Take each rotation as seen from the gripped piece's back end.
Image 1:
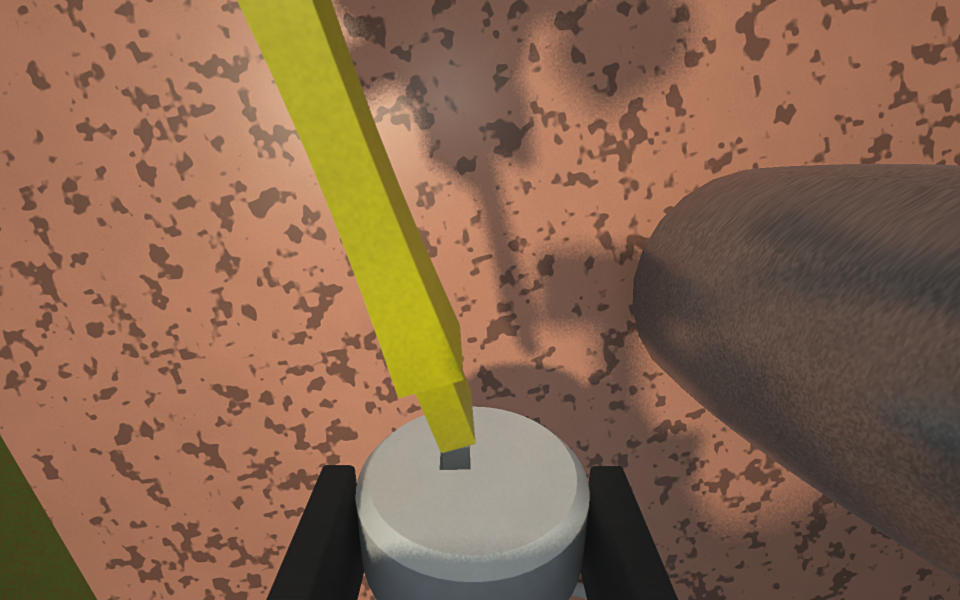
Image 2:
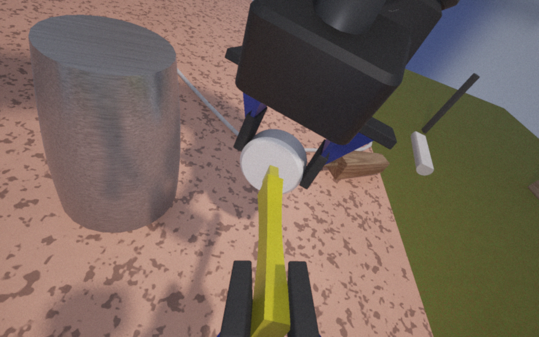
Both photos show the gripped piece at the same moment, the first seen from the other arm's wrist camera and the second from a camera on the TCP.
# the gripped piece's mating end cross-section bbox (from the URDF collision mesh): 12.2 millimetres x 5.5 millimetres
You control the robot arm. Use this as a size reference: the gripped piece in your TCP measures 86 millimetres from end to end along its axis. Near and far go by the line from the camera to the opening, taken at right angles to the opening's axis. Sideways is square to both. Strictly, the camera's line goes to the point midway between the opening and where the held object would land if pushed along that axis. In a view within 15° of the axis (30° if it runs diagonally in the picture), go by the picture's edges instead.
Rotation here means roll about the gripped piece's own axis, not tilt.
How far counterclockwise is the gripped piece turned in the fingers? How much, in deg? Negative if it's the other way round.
-21
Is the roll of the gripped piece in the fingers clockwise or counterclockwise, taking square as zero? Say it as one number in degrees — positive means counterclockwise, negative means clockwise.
-21
